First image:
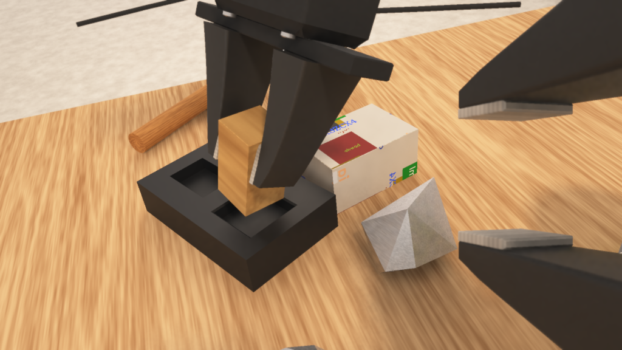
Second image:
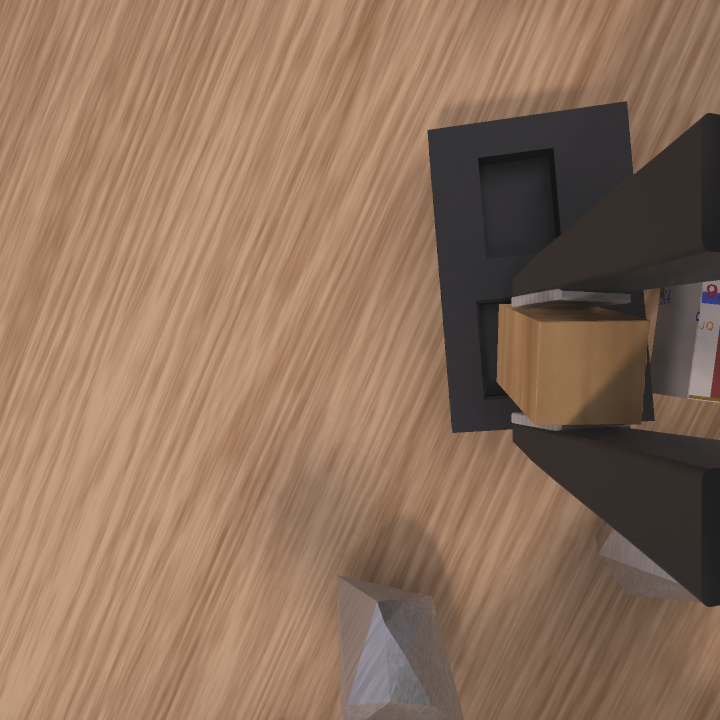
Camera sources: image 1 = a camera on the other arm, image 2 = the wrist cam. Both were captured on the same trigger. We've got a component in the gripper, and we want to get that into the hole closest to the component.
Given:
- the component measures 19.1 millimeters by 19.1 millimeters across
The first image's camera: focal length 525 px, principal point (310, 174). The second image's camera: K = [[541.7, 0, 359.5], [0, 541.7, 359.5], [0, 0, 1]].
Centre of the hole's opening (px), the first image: (253, 208)
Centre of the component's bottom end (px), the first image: (250, 193)
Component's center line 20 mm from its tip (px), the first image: (253, 155)
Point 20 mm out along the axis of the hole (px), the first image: (246, 169)
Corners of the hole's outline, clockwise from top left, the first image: (213, 211), (256, 183), (295, 205), (250, 236)
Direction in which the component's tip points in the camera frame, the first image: [-0.11, 0.76, 0.64]
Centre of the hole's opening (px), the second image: (531, 346)
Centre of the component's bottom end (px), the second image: (537, 342)
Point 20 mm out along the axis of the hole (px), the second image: (546, 343)
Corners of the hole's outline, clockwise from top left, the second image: (479, 303), (577, 293), (585, 390), (486, 397)
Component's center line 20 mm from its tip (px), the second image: (564, 358)
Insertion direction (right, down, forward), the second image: [0.15, 0.00, 0.99]
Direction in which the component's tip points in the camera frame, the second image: [0.04, -0.19, 0.98]
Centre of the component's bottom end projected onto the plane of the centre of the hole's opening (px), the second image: (532, 343)
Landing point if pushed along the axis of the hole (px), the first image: (253, 207)

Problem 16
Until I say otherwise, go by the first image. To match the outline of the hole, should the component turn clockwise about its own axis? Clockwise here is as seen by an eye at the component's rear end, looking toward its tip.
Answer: No

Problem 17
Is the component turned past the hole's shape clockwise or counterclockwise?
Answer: clockwise

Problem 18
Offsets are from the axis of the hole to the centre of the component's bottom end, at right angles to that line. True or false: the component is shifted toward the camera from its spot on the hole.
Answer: False

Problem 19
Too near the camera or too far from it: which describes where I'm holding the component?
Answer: Too far from it.

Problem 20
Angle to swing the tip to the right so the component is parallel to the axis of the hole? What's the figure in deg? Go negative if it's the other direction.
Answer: 11

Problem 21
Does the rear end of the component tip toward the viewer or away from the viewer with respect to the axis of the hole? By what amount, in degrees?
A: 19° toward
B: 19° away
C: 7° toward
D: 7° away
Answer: C

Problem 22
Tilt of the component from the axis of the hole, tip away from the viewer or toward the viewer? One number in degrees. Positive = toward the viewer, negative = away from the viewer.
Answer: -7
